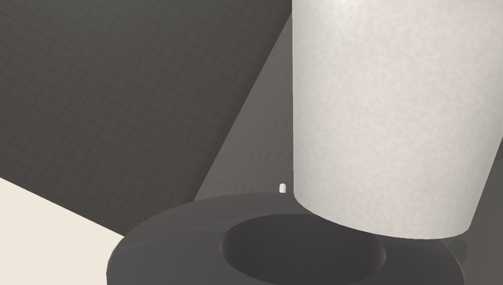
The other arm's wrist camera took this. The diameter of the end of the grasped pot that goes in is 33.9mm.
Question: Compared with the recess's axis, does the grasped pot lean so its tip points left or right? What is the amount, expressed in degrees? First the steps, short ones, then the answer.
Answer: Tip at (378,202)
30 mm back along its center line: (403,50)
If it were straight, that would be at (389,49)
The difference has a component of 13.8 px right
At about 5.6 px/mm, that's 13.8 / 5.6 = 2.5 mm
Its back end leans asin(2.5 / 30) = 5° that way, so its tip points left
=> left, 5°
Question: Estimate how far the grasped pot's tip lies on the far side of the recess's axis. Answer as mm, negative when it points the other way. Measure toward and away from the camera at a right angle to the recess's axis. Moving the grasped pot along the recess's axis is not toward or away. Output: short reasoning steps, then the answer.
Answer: Tip at (378,202), recess at (301,244)
Gap along the axis ≈ 13.3 mm
Pushed straight in, it lands at (373,263)
Its miss has a component of 11.8 px towards the camera
Scale that way ≈ 2.1 px/mm
Offset = 11.8 / 2.1 = 5.6 mm
=> -5.6
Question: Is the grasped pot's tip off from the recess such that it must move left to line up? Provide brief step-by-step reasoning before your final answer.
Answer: Tip at (378,202), recess at (301,244)
Gap along the axis ≈ 13.3 mm
Pushed straight in, it lands at (373,263)
Its miss has a component of 73.2 px right
Scale that way ≈ 4.73 px/mm
Offset = 73.2 / 4.73 = 15.5 mm
=> yes
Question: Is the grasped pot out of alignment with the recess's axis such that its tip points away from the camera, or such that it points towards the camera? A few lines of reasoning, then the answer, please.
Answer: Tip at (378,202)
30 mm back along its center line: (403,50)
If it were straight, that would be at (389,49)
The difference has a component of 0.5 px away from the camera
At about 0.57 px/mm, that's 0.5 / 0.57 = 0.9 mm
Its back end leans asin(0.9 / 30) = 2° that way, so its tip points towards the camera
=> towards
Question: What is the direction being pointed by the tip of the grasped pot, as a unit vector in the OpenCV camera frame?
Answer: [-0.10, 0.97, 0.22]
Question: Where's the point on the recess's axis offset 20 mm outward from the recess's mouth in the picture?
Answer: (304,158)
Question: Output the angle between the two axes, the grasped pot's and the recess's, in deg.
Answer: 5°
